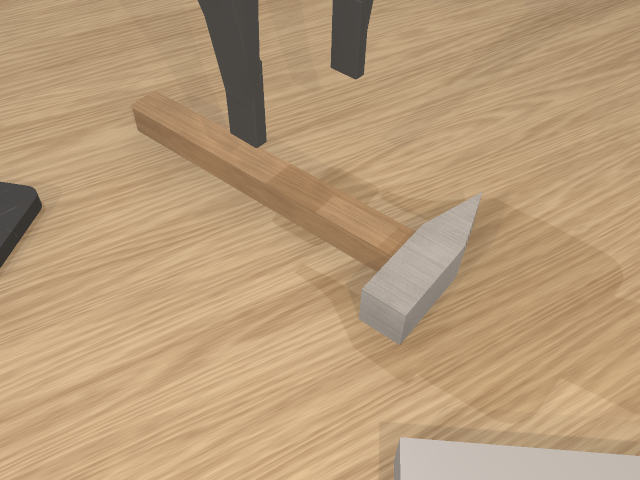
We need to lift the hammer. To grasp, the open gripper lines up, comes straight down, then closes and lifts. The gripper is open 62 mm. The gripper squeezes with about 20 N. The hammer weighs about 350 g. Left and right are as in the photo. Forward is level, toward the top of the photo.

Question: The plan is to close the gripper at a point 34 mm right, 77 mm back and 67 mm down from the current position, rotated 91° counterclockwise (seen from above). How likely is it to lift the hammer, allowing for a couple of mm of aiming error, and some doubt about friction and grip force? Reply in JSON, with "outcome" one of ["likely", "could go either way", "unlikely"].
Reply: {"outcome": "likely"}
